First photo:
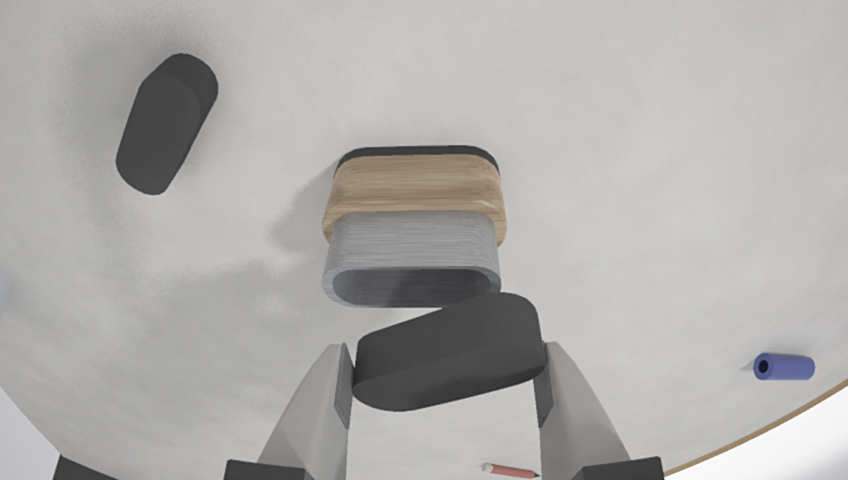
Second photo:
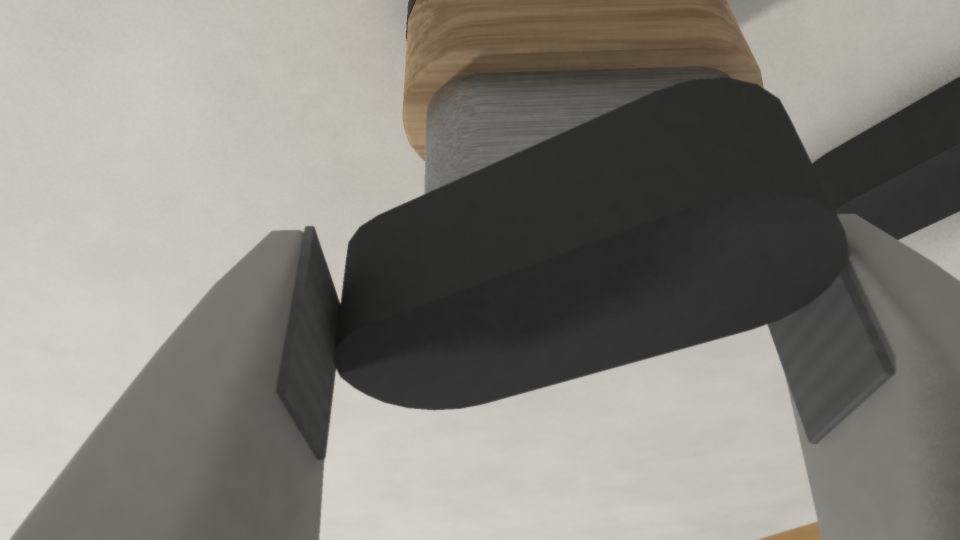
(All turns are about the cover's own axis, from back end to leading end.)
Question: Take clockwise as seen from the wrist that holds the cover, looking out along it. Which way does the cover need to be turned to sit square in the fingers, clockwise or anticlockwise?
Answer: clockwise

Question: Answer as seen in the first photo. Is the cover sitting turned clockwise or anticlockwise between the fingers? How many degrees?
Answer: anticlockwise, 30°
